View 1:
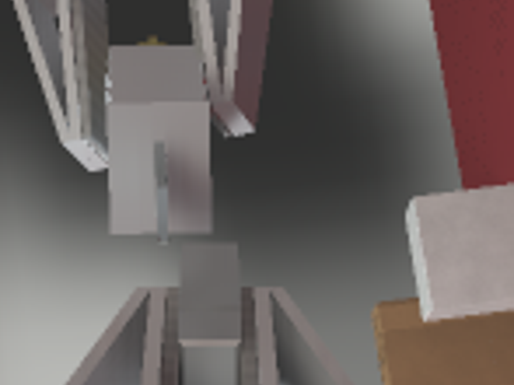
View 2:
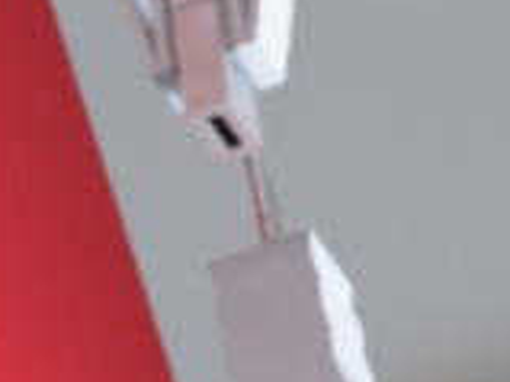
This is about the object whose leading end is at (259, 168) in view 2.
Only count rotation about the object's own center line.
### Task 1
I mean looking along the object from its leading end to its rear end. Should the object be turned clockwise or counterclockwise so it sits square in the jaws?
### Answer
counterclockwise

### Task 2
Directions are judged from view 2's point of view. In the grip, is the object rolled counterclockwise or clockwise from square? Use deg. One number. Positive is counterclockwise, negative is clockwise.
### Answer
18

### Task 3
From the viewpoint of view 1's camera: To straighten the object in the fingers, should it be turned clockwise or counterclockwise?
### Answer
counterclockwise

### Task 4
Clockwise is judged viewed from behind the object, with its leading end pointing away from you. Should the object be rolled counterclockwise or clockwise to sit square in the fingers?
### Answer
clockwise
